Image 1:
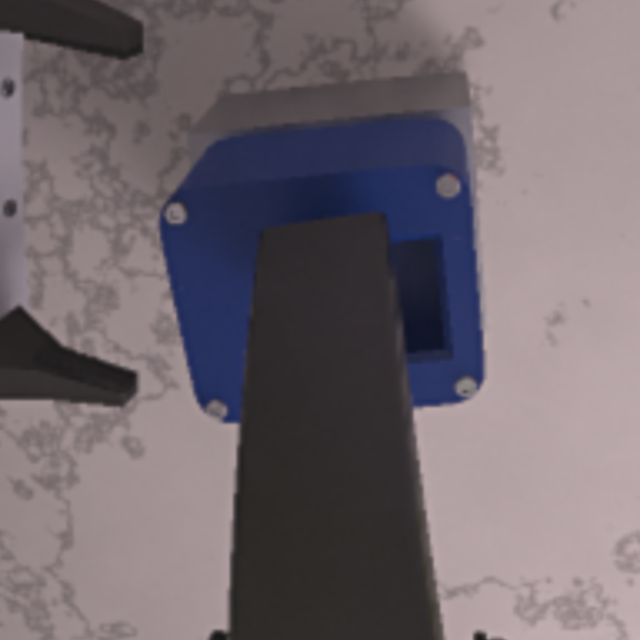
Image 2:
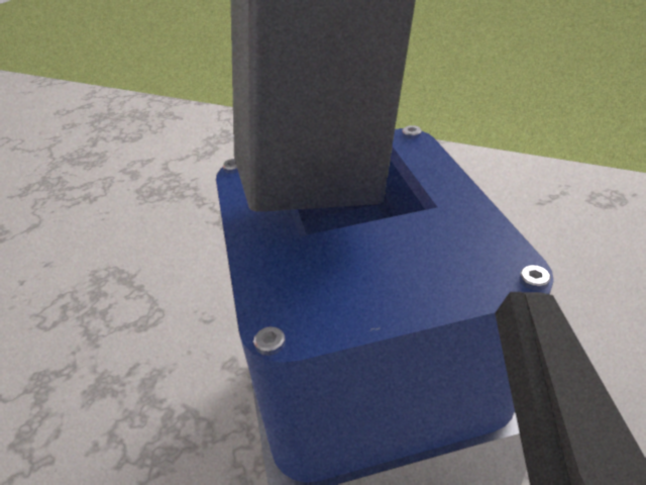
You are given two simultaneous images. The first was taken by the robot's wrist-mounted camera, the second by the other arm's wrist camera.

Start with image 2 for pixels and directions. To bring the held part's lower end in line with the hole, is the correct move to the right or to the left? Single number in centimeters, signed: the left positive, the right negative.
-1.1

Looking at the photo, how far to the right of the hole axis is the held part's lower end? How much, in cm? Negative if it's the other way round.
-1.1

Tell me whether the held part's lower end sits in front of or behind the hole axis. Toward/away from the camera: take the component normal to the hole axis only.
in front

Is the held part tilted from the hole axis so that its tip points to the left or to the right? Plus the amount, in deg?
9° left

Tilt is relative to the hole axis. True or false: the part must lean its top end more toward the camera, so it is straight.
True

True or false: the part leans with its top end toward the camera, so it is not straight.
False
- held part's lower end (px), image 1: (331, 274)
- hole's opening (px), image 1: (378, 304)
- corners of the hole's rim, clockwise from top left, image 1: (309, 252), (434, 240), (445, 353), (327, 364)
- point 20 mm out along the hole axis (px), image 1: (374, 339)
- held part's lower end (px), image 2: (304, 176)
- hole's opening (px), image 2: (350, 184)
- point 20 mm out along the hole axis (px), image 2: (346, 114)
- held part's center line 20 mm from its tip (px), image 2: (309, 92)
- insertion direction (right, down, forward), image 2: [0.07, 0.77, 0.63]
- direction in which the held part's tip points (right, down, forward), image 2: [-0.08, 0.83, 0.55]
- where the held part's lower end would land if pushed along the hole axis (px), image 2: (308, 213)
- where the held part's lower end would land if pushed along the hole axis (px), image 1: (335, 257)

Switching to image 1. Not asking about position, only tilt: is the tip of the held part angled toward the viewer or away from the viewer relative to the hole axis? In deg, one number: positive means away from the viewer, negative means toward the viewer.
-8

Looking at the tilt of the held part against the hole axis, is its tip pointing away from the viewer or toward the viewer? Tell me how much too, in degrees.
8° toward
